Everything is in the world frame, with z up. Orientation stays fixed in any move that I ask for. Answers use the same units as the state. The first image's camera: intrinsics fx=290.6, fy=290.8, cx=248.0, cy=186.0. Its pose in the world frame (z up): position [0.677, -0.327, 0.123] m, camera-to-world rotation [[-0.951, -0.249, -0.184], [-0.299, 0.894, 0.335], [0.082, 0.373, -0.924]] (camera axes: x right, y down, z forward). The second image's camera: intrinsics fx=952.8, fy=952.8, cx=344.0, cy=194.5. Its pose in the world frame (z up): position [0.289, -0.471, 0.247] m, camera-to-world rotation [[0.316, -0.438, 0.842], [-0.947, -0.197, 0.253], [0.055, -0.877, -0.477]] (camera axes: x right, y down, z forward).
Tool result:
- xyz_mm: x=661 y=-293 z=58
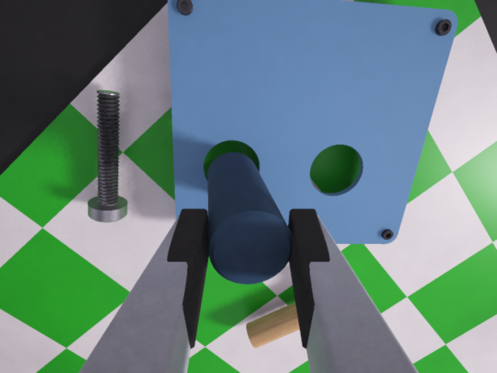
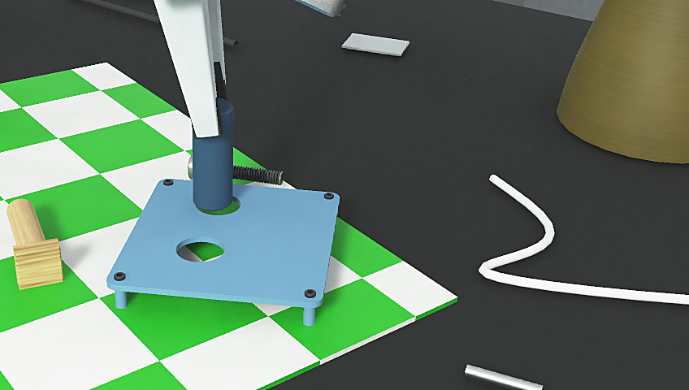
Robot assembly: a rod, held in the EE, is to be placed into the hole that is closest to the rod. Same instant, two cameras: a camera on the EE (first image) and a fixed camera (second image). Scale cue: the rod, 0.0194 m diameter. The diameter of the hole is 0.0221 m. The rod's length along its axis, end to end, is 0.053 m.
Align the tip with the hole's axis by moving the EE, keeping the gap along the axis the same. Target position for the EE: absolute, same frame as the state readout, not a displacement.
x=662 y=-295 z=58
